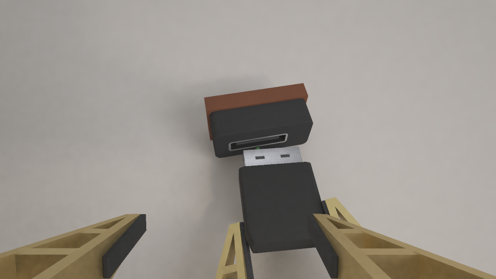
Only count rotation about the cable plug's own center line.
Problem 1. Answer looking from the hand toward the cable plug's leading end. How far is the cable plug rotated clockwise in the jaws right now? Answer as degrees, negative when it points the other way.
17.6
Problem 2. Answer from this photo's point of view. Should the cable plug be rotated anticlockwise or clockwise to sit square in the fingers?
anticlockwise
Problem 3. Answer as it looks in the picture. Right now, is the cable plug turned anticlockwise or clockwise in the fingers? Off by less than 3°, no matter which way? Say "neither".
clockwise
